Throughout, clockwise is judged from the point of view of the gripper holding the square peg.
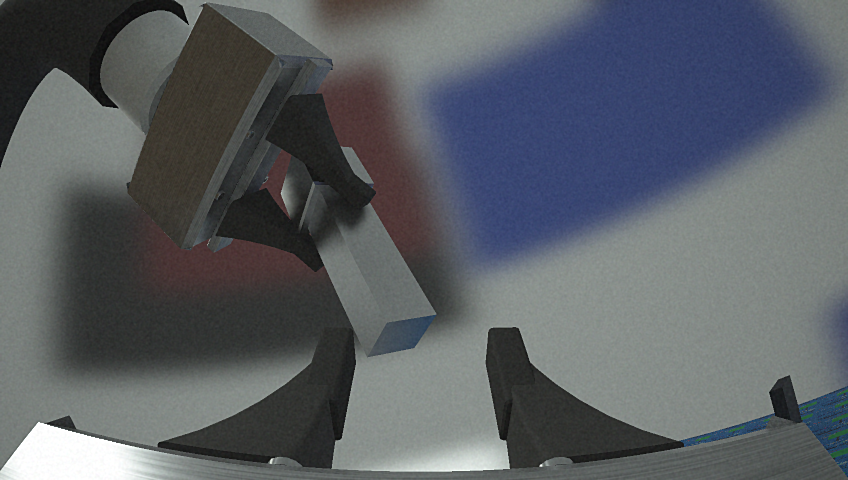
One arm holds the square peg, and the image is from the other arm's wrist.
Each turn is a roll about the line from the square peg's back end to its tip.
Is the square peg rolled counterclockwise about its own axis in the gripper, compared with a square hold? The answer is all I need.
no
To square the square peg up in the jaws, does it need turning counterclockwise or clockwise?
counterclockwise
